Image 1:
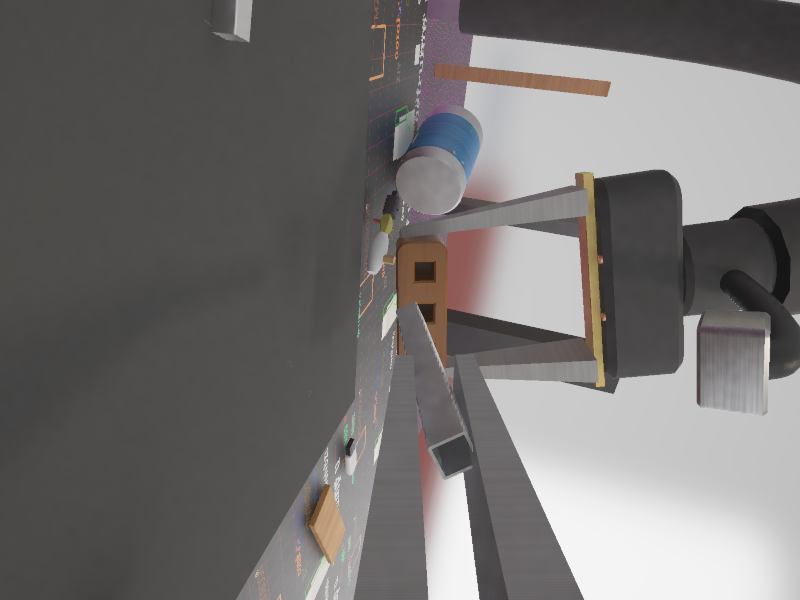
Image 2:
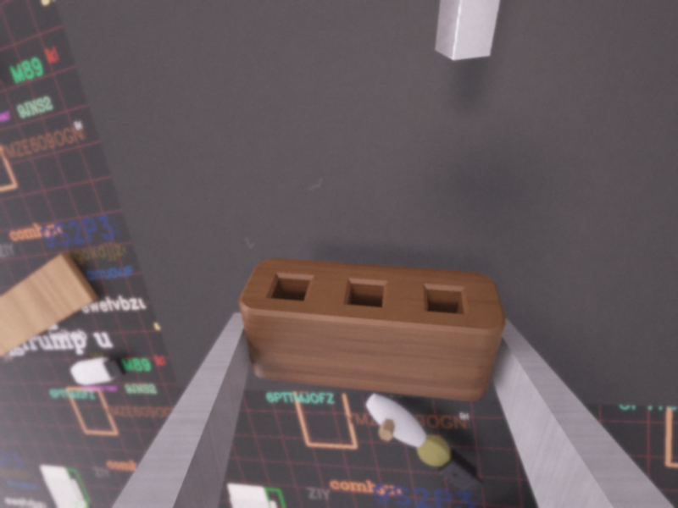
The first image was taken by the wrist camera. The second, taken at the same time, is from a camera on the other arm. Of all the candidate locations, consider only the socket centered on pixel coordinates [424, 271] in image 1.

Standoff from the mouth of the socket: 70 mm
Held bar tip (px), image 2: (461, 52)
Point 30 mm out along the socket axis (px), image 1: (427, 284)

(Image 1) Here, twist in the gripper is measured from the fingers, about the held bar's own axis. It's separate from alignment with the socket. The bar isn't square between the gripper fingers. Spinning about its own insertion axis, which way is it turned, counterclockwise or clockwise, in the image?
counterclockwise
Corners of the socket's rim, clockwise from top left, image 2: (427, 286), (461, 288), (464, 311), (428, 308)
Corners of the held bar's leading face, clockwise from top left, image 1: (395, 310), (415, 301), (424, 320), (404, 329)
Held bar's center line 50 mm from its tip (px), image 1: (423, 358)
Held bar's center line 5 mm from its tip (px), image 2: (465, 29)
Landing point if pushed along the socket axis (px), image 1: (407, 279)

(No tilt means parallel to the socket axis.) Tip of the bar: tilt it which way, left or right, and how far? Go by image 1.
4° to the right

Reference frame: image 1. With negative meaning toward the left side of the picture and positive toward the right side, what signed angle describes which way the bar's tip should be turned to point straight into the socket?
+4°

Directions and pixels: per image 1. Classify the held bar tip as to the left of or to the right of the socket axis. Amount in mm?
Left, 10 mm
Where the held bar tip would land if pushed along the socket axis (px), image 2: (430, 278)

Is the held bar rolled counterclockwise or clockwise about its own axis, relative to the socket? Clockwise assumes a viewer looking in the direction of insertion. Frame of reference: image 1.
Counterclockwise

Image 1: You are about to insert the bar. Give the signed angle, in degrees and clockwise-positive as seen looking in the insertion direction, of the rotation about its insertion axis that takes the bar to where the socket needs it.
+24°
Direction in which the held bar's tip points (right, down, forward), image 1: [-0.08, -0.27, 0.96]

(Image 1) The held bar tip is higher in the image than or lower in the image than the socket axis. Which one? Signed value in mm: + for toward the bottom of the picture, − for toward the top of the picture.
+4

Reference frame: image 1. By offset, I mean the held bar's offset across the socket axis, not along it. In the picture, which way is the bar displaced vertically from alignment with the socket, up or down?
Down
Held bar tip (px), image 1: (410, 315)
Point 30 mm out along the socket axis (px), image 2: (458, 217)
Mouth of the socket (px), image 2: (445, 298)
